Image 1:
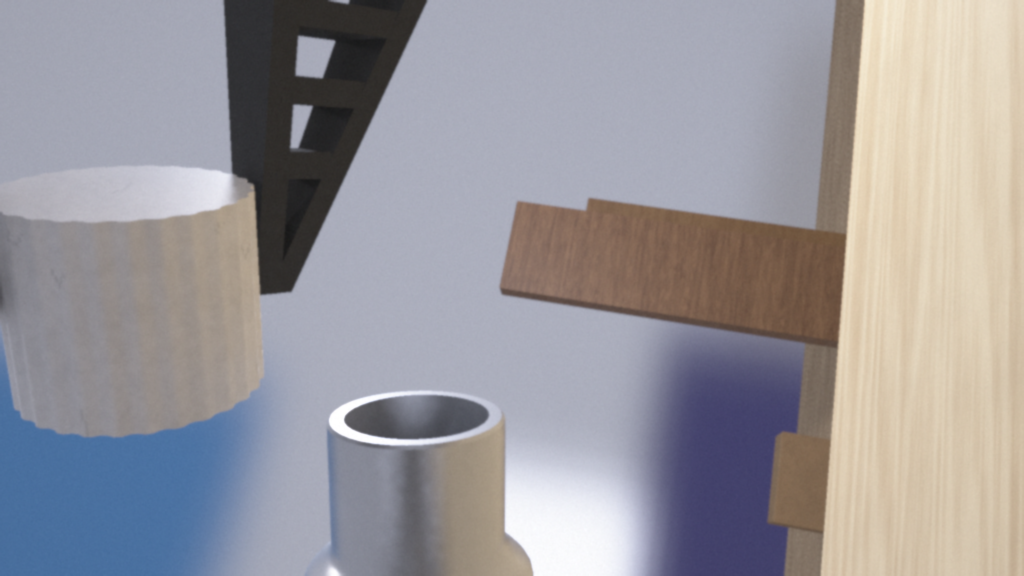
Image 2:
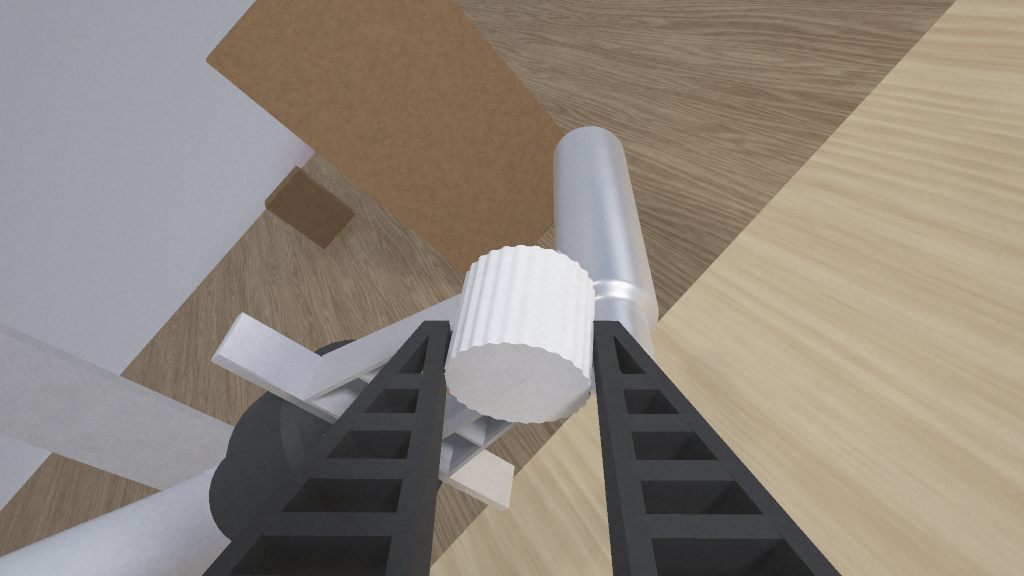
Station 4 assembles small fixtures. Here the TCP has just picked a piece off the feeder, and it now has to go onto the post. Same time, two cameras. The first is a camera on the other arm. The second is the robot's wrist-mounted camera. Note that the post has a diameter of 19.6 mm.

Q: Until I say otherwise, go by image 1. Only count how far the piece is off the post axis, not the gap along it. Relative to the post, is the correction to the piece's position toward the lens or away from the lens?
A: Toward the lens

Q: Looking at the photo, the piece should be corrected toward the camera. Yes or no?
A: Yes

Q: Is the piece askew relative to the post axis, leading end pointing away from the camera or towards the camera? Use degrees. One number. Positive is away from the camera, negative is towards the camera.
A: 10

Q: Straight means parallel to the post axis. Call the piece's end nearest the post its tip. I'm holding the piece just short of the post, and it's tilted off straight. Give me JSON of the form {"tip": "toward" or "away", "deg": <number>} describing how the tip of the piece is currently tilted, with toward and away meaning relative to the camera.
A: {"tip": "away", "deg": 10}
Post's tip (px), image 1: [416, 415]
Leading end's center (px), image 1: [145, 380]
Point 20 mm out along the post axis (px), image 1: [413, 234]
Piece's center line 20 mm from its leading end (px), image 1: [127, 213]
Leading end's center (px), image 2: [529, 291]
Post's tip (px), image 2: [613, 371]
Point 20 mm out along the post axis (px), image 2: [622, 443]
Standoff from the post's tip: 2.5 mm
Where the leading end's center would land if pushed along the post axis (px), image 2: [529, 284]
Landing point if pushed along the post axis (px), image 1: [146, 400]

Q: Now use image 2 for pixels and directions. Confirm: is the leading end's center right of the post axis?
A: No

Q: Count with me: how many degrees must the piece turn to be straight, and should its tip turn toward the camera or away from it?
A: 9 degrees, away from the camera.

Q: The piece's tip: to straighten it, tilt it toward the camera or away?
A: Away, by 9°.
